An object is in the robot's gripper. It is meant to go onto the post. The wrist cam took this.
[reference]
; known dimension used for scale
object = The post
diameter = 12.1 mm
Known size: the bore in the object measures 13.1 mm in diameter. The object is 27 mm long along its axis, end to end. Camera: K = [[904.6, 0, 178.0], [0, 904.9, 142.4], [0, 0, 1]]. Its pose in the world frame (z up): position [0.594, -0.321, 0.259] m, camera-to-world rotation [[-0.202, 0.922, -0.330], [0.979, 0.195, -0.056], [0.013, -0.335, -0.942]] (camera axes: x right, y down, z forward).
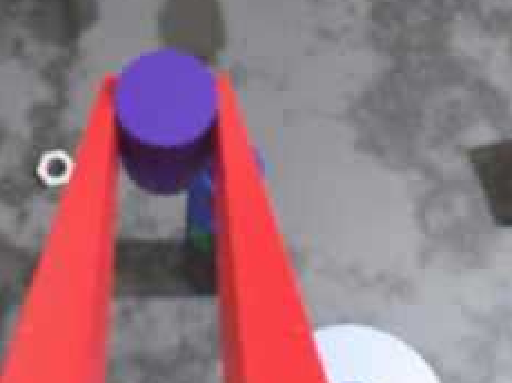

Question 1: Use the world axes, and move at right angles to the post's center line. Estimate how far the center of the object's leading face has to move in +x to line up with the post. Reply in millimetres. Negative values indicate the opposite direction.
-0.3
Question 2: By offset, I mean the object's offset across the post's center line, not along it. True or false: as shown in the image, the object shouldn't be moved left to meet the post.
True
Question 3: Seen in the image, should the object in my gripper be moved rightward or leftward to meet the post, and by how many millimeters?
Rightward, 13.0 mm
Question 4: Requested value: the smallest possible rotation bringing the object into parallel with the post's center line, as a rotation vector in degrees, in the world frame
[0, 1, 0]
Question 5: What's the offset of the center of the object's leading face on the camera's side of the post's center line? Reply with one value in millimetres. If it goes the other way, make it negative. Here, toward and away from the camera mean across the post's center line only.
-0.9
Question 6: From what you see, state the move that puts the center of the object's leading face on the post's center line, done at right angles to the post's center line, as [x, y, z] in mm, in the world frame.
[-0.3, 13.0, 0.0]
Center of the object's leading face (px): (165,153)
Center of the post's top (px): (232,168)
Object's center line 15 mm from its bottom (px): (166,124)
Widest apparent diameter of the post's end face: 63 px
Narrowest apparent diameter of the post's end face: 60 px
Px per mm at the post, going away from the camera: 5.0
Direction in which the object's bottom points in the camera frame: [-0.02, 0.35, 0.94]
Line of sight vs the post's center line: 18°
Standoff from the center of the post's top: 2.1 mm
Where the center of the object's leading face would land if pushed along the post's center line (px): (165,157)
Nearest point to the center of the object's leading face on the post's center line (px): (233,165)
